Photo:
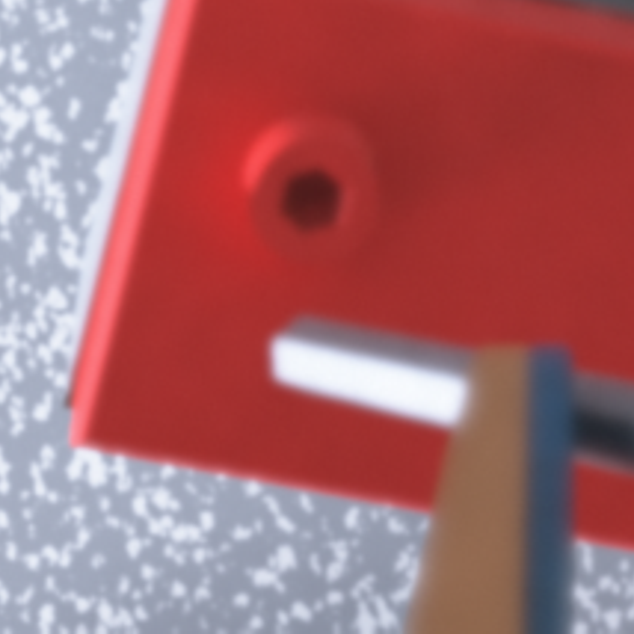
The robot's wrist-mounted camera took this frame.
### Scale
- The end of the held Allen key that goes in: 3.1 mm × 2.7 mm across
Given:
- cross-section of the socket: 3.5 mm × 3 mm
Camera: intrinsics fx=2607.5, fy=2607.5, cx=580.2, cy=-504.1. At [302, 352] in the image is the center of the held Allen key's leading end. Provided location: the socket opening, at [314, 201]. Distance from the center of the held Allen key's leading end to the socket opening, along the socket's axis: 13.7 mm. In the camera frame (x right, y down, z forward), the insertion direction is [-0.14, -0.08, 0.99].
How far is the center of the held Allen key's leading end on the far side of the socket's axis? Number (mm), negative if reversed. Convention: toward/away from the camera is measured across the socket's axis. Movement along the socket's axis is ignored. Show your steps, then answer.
Tip at [302, 352], socket at [314, 201]
Gap along the axis ≈ 13.7 mm
Pushed straight in, it lands at [293, 241]
Its miss has a component of 37.3 px further from the camera
Scale that way ≈ 19.69 px/mm
Offset = 37.3 / 19.69 = 1.9 mm
Final answer: +1.9
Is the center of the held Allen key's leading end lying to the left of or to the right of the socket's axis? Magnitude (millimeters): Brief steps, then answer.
Tip at [302, 352], socket at [314, 201]
Gap along the axis ≈ 13.7 mm
Pushed straight in, it lands at [293, 241]
Its miss has a component of 24.3 px to the left
Scale that way ≈ 20.42 px/mm
Offset = 24.3 / 20.42 = 1.2 mm
Final answer: 1.2 mm left
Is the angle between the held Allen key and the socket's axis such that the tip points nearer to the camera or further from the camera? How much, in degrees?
13° further
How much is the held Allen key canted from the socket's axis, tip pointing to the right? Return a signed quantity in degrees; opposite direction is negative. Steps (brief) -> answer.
Tip at [302, 352]
20 mm back along its center line: [534, 405]
If it were straight, that would be at [319, 570]
The difference has a component of 230.8 px to the right
At about 26.99 px/mm, that's 230.8 / 26.99 = 8.6 mm
Its tail end leans asin(8.6 / 20) = 25° that way, so its tip points to the left
Final answer: -25
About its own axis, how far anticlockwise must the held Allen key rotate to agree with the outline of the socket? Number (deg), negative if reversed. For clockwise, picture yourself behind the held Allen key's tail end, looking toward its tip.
-15
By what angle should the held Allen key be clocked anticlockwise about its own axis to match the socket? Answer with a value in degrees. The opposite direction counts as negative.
-15
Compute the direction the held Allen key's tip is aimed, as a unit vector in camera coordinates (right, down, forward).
[-0.53, 0.17, 0.83]
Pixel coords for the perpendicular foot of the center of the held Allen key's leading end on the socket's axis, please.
[325, 307]
